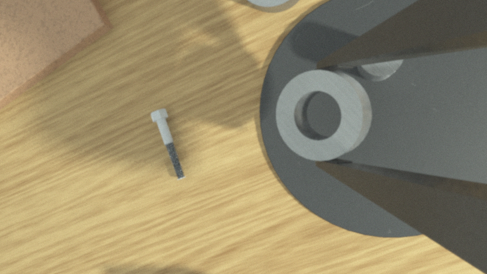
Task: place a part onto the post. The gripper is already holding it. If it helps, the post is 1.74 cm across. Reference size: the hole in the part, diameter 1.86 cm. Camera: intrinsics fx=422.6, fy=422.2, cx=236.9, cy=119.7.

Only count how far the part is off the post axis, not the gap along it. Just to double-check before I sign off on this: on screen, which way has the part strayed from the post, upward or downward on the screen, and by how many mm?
Downward, 23.7 mm
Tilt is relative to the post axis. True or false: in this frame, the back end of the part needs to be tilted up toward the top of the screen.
True
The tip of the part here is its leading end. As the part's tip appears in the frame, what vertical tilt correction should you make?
Tip tilted down
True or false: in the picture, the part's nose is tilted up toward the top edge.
True
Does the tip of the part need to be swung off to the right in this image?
No.
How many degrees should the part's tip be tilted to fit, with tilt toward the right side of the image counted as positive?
-17°
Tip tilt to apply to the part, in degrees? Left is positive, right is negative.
+17°
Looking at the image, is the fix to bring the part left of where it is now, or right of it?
The fix is to bring it right.
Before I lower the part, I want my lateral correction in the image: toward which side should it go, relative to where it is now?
The right.
